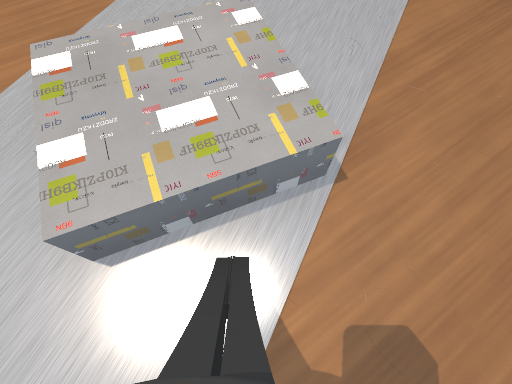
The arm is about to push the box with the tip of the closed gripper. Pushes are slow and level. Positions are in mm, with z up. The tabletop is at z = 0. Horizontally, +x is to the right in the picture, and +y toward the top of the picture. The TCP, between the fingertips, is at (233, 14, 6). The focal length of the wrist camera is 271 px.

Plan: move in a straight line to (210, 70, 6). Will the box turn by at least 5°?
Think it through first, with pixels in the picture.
The push goes from (233, 263) to (197, 164).
In the picture, it goes mostly up.
The center of mass is at (179, 110). Projected to the push's height, it's at (184, 124).
The push's line passes through the center of mass.
Pushing up, through the center of mass, slides it with almost no turn.
Answer: No.

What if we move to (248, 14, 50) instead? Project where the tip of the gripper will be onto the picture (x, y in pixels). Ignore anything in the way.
(267, 236)
